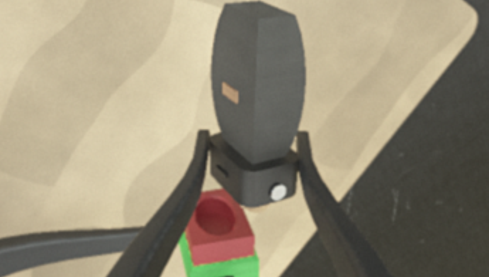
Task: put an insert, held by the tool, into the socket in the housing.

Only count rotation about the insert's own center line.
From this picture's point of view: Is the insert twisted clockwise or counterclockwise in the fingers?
Counterclockwise
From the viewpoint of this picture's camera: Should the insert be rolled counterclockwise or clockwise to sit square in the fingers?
Clockwise
